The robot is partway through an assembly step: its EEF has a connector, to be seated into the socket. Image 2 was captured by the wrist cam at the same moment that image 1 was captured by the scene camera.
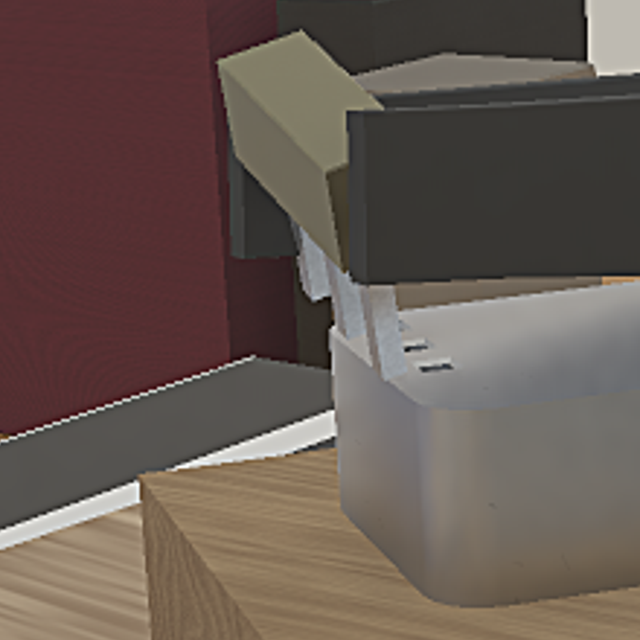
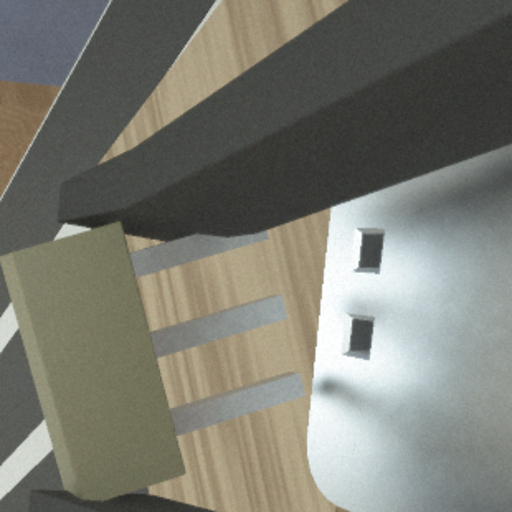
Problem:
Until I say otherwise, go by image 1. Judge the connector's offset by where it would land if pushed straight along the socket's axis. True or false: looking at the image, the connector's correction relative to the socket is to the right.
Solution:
True
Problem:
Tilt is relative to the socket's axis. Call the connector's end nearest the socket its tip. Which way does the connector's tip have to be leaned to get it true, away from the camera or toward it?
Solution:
Toward
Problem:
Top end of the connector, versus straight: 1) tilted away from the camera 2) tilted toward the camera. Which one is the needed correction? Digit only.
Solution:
1
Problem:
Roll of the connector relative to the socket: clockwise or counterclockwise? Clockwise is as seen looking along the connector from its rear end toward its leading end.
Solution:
counterclockwise
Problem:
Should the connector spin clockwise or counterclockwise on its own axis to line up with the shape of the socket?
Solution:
clockwise
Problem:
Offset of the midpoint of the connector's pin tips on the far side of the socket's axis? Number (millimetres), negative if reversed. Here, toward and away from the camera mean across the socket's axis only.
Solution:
-11.5
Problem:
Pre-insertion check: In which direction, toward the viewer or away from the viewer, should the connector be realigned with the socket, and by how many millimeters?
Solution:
Away from the viewer, 11.5 mm
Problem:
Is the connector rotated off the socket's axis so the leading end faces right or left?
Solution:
right
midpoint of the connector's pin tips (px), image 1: (353, 329)
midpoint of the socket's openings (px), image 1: (412, 345)
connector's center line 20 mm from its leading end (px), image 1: (332, 210)
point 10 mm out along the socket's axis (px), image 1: (408, 278)
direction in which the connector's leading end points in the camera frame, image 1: [0.19, 0.80, 0.57]
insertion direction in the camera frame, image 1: [0.08, 0.96, 0.27]
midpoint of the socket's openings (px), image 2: (367, 250)
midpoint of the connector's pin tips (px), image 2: (279, 306)
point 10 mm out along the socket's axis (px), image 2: (308, 248)
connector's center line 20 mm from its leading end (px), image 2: (154, 344)
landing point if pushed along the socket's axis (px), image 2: (311, 307)
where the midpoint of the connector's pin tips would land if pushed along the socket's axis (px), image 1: (356, 368)
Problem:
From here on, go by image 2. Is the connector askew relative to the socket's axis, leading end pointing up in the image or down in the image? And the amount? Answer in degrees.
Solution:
17° up
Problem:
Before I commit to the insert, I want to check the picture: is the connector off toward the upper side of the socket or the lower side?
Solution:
It's off toward the lower side in the picture.
